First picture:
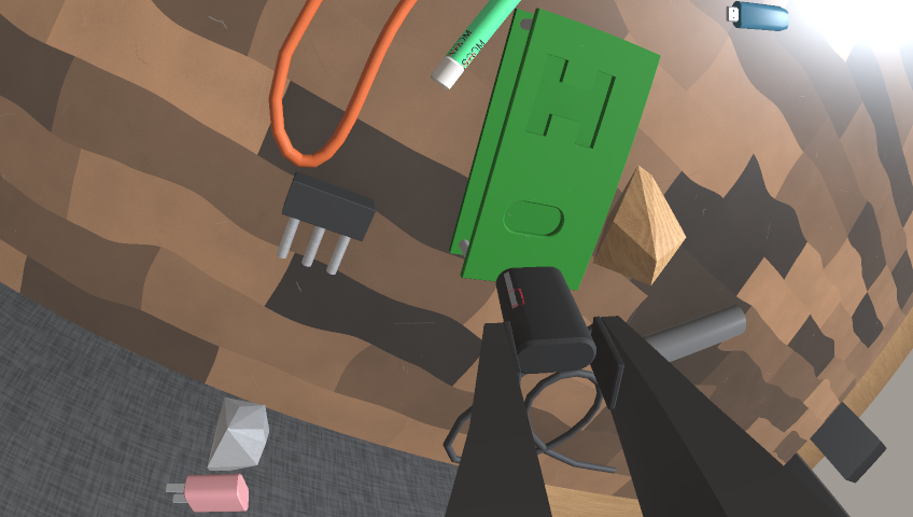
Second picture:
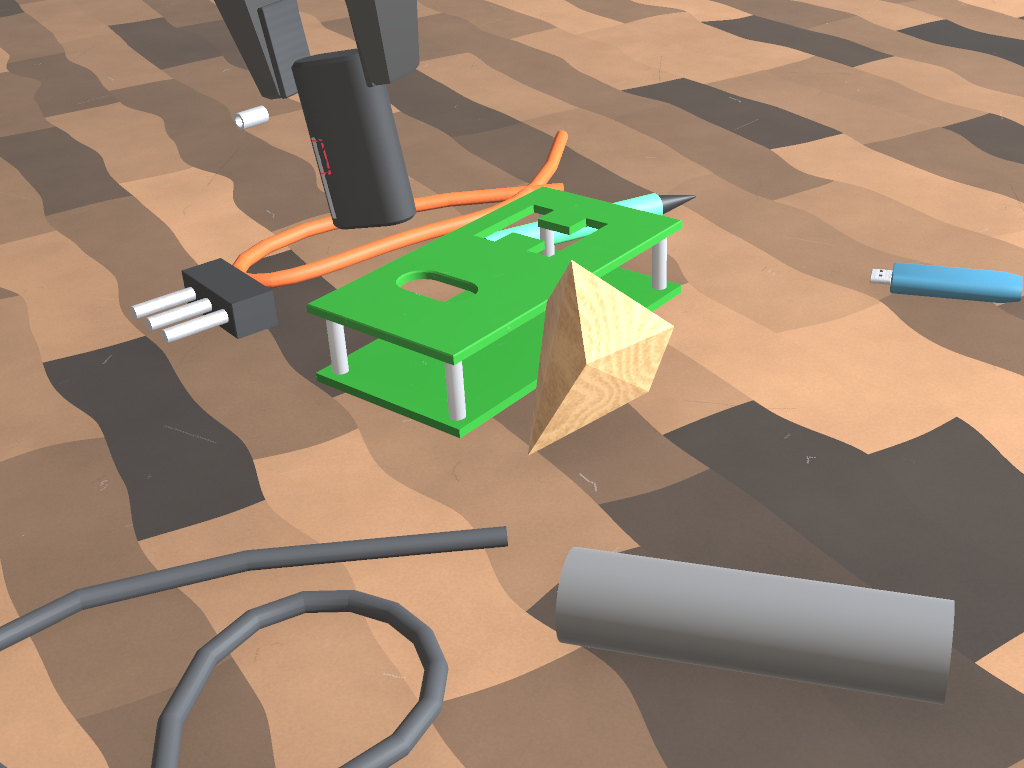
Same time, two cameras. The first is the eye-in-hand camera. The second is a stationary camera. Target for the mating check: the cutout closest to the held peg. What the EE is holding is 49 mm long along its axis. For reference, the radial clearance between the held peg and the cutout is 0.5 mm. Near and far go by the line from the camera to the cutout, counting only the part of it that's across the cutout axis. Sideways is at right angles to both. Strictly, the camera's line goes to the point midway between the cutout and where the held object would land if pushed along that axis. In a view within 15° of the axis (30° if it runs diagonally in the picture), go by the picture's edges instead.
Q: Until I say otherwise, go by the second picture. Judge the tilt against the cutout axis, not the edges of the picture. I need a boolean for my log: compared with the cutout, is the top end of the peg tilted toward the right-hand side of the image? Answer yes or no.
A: no
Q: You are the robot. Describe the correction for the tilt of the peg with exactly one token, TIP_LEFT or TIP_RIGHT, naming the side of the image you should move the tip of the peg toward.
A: TIP_LEFT
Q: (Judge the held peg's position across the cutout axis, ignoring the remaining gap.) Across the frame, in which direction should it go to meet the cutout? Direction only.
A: right
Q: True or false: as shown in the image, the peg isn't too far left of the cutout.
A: False
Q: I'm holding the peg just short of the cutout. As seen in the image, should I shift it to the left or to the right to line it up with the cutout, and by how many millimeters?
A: To the right, 16.3 mm
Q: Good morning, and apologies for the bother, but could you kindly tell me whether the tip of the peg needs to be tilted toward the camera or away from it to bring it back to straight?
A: Away
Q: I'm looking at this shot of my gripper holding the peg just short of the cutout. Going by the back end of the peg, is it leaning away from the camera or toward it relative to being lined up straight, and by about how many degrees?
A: Away from the camera, 7.7°
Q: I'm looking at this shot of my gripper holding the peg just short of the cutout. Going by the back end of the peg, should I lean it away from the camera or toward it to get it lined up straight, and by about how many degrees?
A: Toward the camera, 7.7°
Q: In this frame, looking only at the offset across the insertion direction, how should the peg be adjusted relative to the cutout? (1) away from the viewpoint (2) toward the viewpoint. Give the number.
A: 1
